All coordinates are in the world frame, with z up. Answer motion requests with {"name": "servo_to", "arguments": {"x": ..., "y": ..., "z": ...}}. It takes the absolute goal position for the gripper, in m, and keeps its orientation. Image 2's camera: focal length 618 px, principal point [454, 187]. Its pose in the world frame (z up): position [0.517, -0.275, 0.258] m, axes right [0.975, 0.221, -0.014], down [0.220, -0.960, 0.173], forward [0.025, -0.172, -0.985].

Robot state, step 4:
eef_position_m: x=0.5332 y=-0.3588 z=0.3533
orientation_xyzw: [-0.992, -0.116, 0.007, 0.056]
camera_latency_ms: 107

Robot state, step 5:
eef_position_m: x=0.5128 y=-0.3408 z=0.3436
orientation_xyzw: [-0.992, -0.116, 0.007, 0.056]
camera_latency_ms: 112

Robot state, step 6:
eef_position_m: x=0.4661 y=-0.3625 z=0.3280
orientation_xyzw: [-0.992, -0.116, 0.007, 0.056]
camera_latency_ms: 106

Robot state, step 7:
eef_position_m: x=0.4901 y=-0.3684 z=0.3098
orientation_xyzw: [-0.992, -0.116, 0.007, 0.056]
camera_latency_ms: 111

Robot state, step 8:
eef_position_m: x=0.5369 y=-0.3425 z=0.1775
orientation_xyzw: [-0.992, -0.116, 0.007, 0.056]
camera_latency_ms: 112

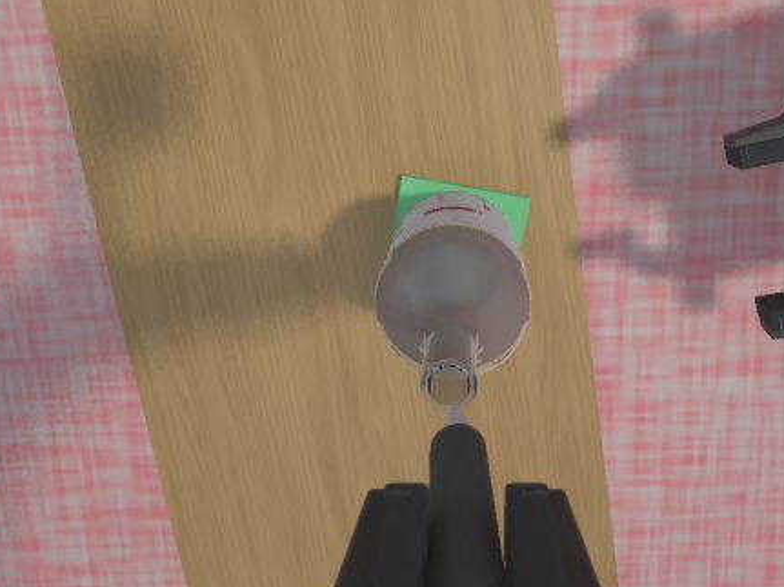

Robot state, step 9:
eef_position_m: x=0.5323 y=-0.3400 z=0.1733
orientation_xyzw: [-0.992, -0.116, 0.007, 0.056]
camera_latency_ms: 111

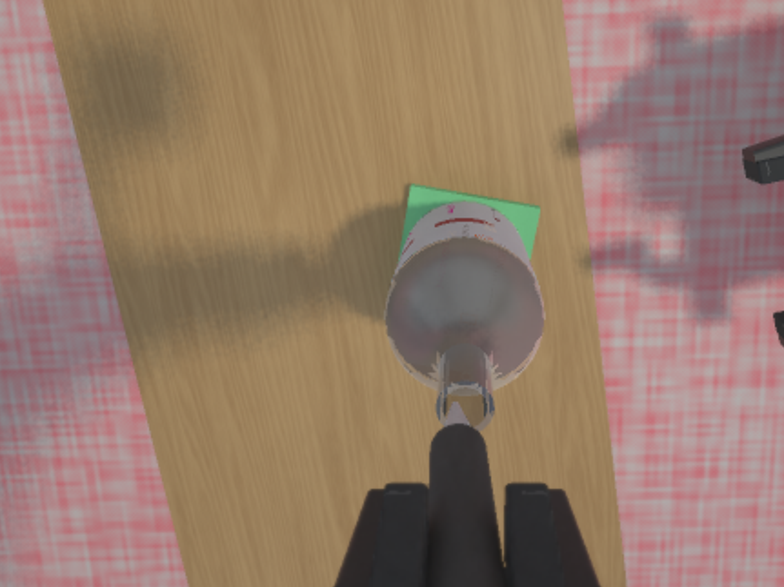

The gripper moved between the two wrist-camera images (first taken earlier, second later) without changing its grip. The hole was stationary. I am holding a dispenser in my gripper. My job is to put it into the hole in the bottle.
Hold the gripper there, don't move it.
{"name": "servo_to", "arguments": {"x": 0.5323, "y": -0.3400, "z": 0.1733}}
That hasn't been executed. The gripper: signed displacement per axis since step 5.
x=0.0195 y=0.0008 z=-0.1703
